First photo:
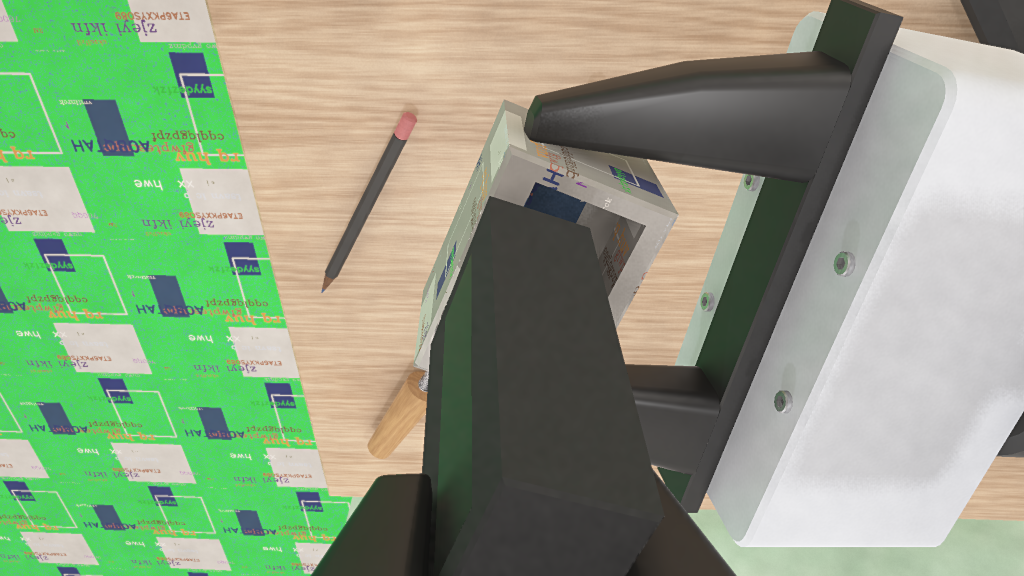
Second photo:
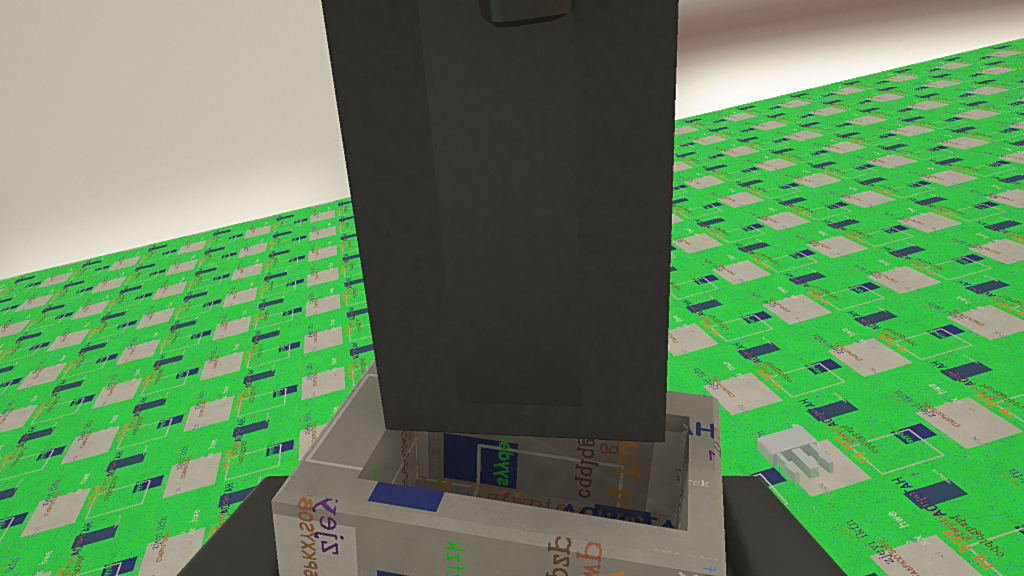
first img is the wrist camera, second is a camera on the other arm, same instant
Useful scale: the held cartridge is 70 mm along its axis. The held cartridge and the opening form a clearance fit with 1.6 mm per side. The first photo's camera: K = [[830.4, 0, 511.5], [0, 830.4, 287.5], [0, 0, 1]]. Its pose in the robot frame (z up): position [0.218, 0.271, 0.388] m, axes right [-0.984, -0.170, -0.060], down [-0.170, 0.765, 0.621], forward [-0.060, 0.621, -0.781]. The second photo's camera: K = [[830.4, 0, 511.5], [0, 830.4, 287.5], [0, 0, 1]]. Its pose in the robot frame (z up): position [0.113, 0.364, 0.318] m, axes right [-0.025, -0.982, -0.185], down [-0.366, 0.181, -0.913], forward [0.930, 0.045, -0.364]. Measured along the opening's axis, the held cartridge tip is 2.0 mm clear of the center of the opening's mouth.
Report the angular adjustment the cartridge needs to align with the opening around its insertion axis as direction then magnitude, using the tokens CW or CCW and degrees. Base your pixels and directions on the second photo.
CW 3
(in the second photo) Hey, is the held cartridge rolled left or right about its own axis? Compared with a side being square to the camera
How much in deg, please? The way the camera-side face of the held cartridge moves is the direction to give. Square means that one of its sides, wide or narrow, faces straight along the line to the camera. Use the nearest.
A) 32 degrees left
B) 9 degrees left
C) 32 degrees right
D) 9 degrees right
B
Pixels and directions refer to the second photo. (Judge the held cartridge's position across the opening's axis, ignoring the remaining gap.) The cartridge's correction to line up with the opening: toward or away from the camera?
Toward
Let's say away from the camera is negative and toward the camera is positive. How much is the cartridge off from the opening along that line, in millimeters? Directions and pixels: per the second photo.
-8.4 mm
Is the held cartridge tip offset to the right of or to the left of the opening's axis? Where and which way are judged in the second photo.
Left
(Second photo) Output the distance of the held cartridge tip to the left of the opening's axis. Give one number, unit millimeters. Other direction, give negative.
0.6
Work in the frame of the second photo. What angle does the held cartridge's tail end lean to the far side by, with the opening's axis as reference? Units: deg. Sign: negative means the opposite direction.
-2
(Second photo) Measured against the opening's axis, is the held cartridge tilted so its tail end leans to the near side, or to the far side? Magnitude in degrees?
Near side, 2 degrees
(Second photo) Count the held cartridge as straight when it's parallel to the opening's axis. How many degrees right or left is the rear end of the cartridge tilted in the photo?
5° left.
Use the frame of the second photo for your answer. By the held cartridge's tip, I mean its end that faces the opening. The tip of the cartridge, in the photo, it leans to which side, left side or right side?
right
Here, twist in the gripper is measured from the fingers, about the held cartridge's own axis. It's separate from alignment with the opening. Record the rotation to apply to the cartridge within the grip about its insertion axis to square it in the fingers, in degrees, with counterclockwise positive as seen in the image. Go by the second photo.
+22°
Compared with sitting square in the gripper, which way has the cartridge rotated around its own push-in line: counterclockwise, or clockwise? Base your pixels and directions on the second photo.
It has rotated clockwise, by 22 degrees.
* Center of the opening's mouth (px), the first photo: (549, 288)
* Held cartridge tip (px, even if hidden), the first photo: (507, 286)
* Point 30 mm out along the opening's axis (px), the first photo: (564, 372)
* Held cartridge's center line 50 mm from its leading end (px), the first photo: (520, 478)
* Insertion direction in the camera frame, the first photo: [-0.04, -0.45, 0.89]
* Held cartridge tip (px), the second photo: (532, 394)
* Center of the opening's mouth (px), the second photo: (534, 445)
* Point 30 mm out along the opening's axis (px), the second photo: (547, 215)
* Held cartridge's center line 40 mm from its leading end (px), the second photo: (515, 89)
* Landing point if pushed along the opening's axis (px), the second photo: (531, 407)
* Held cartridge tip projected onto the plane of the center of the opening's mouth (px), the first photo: (506, 282)
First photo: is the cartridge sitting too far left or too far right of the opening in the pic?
too far left
